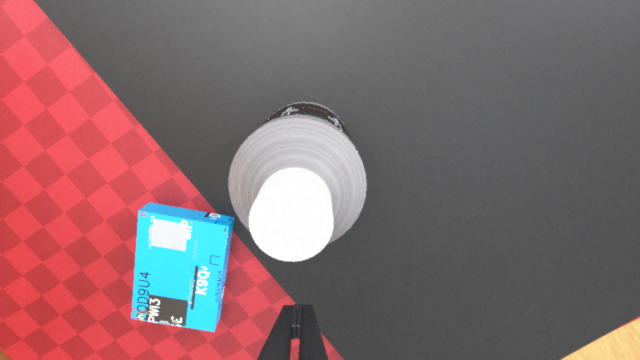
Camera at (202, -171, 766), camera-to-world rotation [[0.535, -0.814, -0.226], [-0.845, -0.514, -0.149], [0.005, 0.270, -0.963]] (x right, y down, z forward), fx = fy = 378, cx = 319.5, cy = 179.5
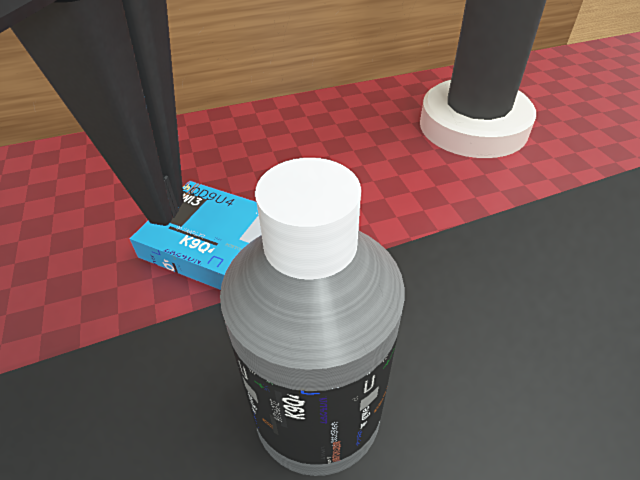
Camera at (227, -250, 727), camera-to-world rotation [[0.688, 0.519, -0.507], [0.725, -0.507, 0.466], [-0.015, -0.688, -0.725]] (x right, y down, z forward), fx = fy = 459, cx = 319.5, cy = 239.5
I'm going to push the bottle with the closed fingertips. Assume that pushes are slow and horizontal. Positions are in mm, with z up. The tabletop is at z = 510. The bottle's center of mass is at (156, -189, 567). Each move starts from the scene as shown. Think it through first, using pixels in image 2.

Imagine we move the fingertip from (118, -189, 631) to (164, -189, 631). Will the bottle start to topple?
Center of mass: (315, 347)
Path: (232, 174) to (328, 247)
The push is 121 mm up, and the edge of the base is 30 mm past the center of mass.
Tipping takes table friction over about 0.2, and most tables have more.
Answer: Yes.

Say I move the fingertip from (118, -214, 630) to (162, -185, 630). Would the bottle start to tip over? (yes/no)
Center of mass: (315, 347)
Path: (167, 213) to (334, 239)
The push is 120 mm up, and the edge of the base is 30 mm past the center of mass.
Tipping takes table friction over about 0.2, and most tables have more.
Answer: yes
